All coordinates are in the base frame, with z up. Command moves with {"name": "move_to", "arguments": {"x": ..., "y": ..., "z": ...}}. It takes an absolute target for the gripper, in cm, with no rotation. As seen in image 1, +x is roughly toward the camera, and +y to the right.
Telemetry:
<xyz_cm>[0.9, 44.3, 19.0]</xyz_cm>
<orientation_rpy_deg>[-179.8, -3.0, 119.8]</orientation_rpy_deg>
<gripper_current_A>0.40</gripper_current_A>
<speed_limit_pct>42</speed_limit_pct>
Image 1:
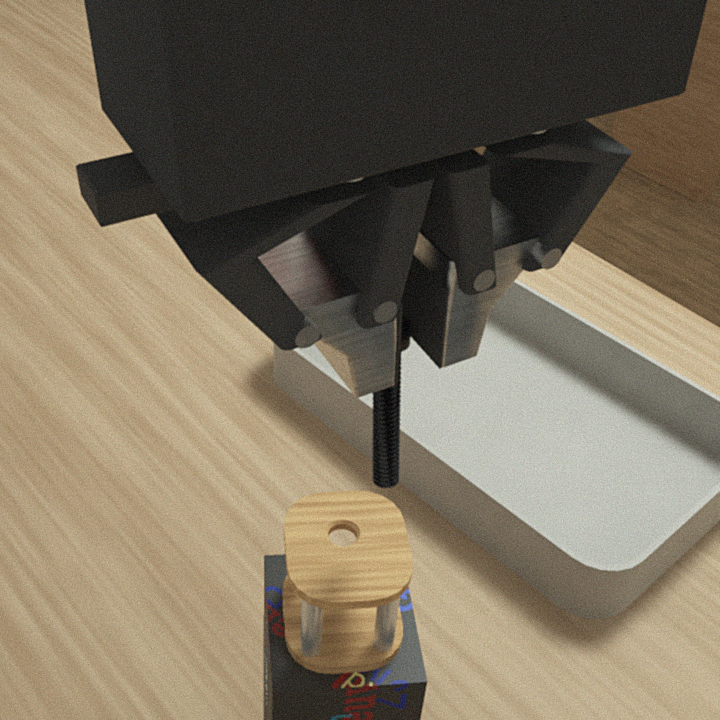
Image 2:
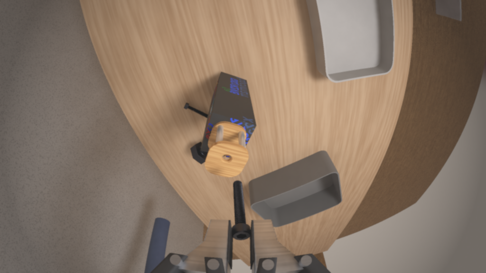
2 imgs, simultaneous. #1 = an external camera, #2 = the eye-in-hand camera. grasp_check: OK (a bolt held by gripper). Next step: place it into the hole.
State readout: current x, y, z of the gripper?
[0.9, 44.3, 19.0]

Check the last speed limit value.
42%
